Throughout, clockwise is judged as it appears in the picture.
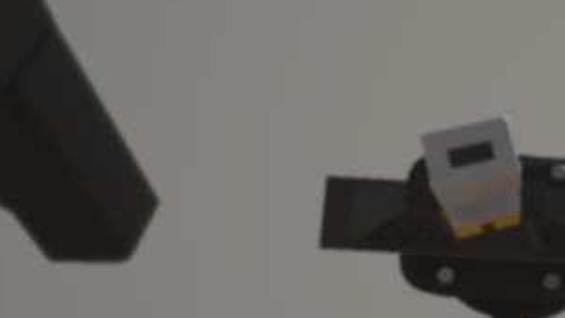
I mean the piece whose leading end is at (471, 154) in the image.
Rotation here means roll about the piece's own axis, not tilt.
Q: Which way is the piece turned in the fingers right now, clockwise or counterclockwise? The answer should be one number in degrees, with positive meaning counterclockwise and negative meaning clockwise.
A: 18

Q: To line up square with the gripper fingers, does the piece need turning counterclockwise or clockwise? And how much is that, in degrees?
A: 18° clockwise
